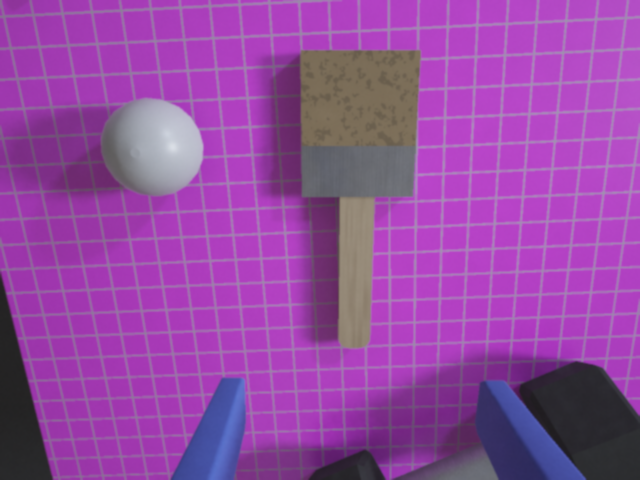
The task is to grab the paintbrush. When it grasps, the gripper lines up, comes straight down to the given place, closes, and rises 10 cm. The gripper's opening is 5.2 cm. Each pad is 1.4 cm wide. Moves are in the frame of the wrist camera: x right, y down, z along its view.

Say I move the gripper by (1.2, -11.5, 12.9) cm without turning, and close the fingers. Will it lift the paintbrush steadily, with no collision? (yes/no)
no
